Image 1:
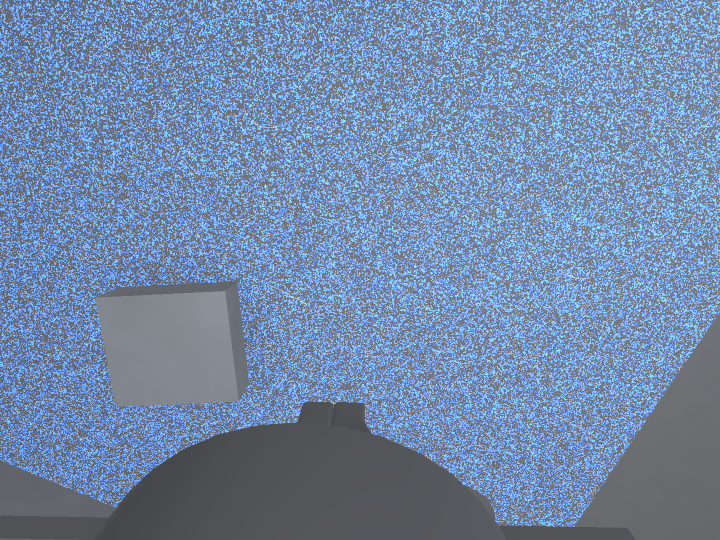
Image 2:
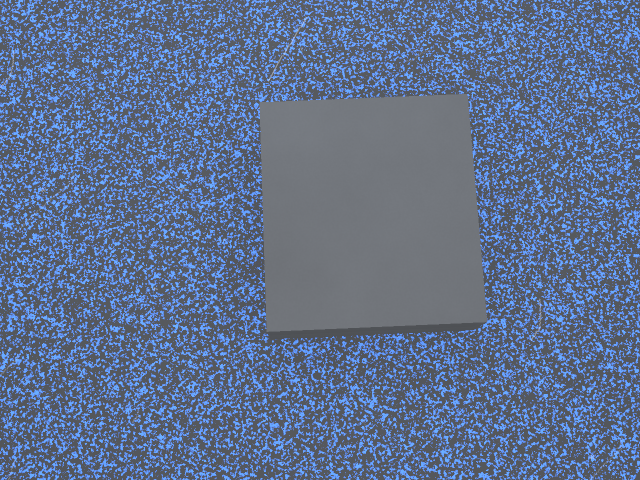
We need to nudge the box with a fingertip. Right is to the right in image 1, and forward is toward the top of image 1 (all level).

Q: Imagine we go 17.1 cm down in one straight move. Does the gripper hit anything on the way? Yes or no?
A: No
